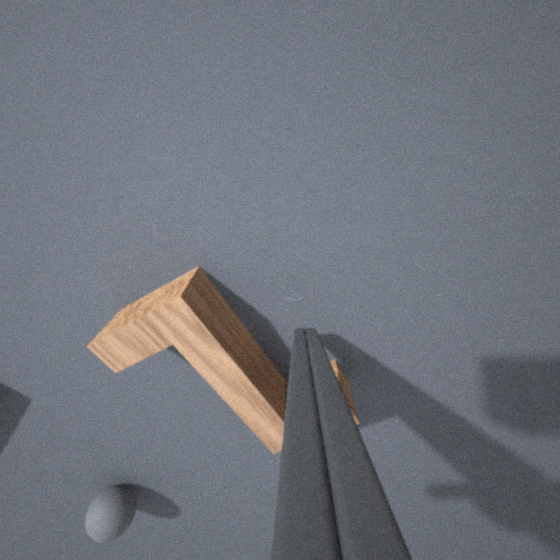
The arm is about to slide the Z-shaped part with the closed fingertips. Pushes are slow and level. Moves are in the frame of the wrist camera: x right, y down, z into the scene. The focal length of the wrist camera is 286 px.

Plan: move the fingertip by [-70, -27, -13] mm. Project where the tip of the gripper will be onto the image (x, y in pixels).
[141, 273]

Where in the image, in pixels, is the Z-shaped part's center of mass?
[238, 365]

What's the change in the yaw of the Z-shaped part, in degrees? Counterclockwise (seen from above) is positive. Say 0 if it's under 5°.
12

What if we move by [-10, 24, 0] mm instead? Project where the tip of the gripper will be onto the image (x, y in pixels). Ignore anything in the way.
[284, 381]
